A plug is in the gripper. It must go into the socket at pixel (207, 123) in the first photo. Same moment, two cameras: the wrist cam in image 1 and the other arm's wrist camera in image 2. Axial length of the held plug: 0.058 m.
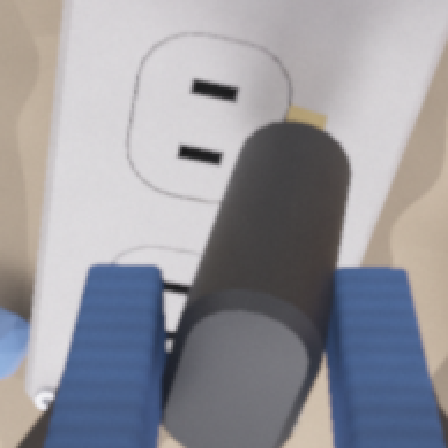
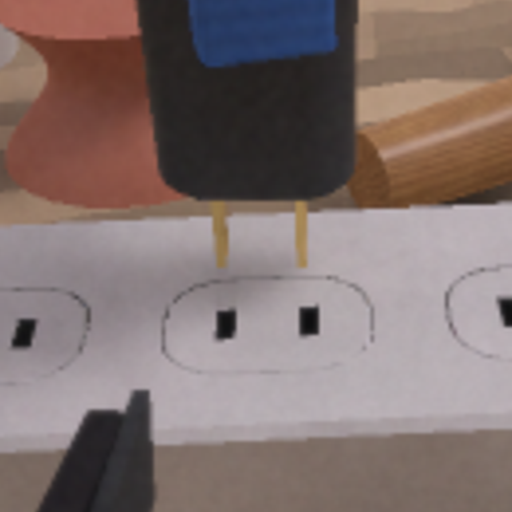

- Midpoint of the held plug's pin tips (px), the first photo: [297, 144]
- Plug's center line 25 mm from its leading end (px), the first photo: [275, 230]
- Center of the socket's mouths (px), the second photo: [267, 322]
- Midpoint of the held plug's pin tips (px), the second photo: [262, 256]
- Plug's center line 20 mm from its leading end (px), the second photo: [256, 153]
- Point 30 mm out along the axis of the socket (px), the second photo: [251, 142]
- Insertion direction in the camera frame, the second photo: [0.03, 0.76, 0.64]
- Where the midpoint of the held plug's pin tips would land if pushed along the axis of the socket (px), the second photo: [263, 268]
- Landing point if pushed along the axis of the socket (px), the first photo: [296, 137]

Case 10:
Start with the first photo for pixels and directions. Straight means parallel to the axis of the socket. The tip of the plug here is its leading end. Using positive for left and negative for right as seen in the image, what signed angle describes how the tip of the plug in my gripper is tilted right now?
-9°

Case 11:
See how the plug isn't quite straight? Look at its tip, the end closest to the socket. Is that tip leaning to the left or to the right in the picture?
Right

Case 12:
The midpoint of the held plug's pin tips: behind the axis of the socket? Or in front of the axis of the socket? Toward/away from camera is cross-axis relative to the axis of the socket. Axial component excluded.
Behind

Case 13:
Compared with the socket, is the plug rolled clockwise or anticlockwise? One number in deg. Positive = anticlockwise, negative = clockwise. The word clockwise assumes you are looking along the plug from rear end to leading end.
-2

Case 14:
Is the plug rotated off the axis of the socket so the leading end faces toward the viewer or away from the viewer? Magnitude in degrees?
0°

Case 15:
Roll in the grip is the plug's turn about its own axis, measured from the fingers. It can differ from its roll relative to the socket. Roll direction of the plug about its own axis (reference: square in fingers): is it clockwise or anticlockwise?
Clockwise
